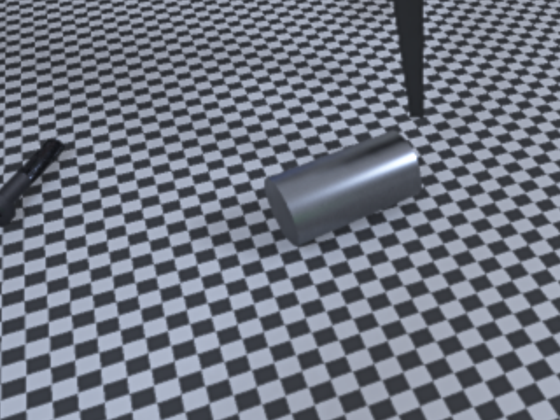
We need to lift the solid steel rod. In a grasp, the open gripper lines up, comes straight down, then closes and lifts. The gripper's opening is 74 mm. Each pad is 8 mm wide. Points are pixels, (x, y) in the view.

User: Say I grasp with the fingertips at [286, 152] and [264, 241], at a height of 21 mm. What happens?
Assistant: It slips out as the fingers close.
